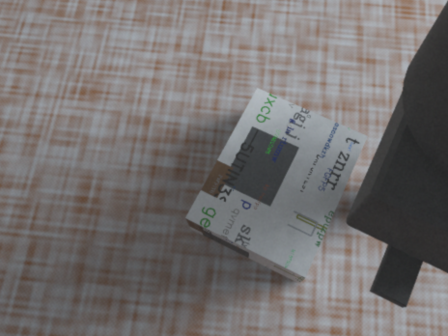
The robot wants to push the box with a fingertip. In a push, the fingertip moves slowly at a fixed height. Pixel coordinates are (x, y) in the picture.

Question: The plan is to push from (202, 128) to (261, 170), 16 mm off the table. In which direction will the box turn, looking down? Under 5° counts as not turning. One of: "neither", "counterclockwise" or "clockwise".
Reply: neither
